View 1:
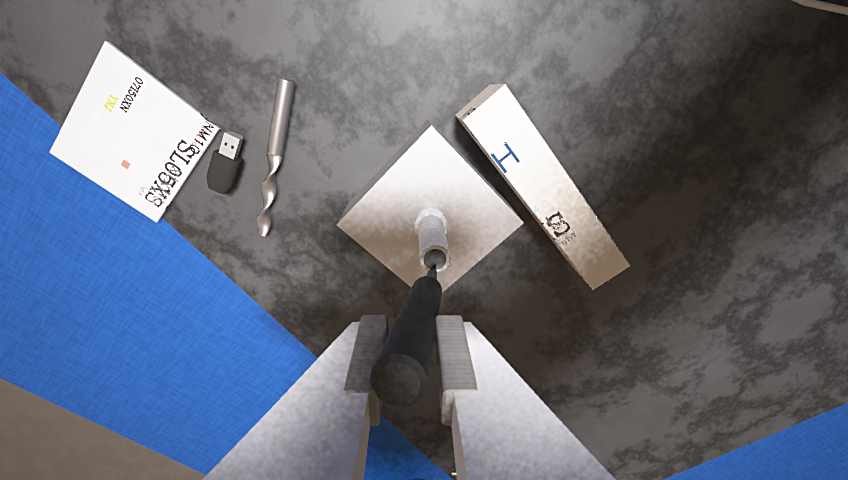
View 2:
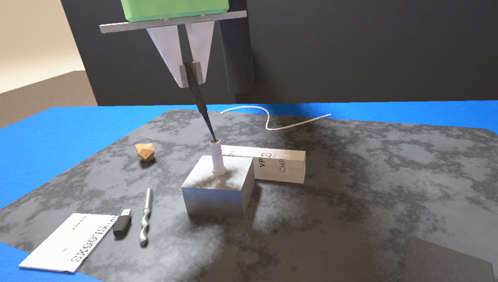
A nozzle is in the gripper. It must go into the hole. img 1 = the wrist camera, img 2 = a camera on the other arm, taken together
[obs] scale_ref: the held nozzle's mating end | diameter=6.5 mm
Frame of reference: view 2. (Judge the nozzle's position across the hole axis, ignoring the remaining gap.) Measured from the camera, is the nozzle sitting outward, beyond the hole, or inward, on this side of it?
Inward
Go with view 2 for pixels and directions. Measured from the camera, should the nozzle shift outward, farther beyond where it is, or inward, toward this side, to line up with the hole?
Outward
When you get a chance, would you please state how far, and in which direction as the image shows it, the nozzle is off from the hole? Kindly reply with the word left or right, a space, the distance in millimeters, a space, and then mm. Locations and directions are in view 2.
right 1.0 mm
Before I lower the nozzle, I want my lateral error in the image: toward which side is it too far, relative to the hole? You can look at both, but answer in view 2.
The right.
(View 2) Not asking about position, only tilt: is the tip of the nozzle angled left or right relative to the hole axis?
Right
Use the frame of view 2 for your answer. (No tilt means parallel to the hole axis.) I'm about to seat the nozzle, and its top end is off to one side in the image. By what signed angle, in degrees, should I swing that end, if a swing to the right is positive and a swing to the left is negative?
13°
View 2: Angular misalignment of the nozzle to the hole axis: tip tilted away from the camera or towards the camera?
Towards
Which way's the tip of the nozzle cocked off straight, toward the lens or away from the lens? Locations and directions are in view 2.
Toward
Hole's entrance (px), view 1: (434, 259)
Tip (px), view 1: (434, 265)
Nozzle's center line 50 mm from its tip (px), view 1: (422, 306)
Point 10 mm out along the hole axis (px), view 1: (436, 271)
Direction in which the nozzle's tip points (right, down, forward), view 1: [0.10, -0.14, 0.99]
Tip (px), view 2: (215, 141)
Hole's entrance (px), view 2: (214, 141)
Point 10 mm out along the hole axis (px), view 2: (213, 132)
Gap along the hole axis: 0.3 mm
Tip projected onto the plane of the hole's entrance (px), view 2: (215, 141)
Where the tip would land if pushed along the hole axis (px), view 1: (434, 265)
